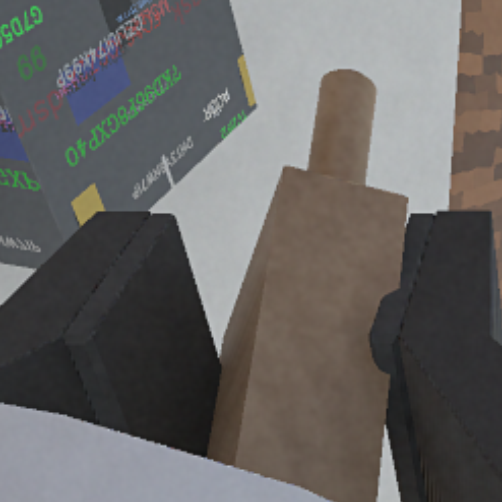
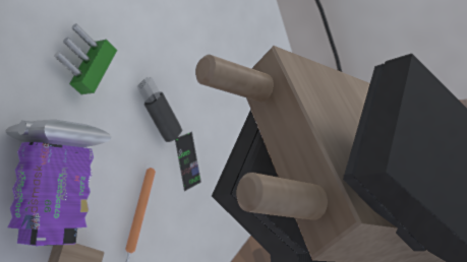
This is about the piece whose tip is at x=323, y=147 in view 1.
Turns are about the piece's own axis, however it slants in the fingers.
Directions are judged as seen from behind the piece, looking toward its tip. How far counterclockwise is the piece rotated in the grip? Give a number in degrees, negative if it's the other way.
-27
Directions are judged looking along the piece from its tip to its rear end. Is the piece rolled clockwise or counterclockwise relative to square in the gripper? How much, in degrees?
counterclockwise, 27°
